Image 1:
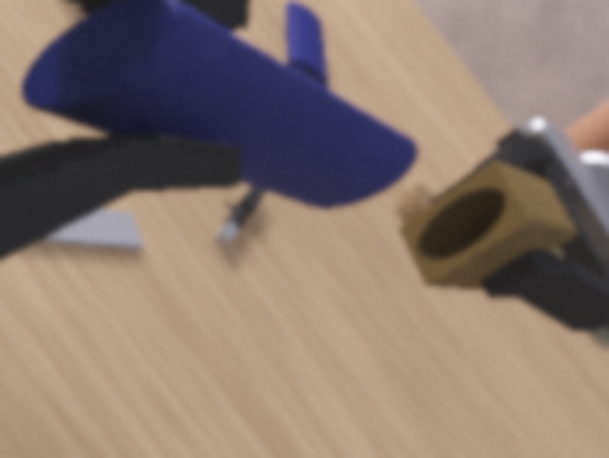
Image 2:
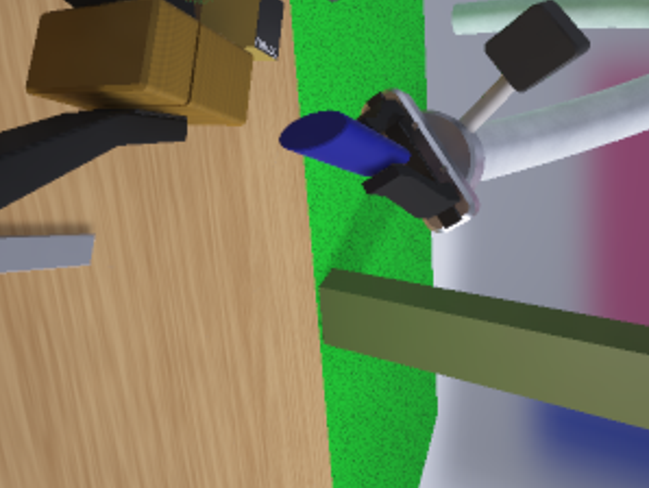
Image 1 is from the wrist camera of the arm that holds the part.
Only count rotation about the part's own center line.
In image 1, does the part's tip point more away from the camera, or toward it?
Away

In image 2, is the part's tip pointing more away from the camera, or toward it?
Toward

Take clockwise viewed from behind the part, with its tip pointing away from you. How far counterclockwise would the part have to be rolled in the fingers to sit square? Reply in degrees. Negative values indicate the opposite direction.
-18

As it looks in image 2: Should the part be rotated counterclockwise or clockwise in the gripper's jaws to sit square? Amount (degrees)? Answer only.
18 degrees counterclockwise
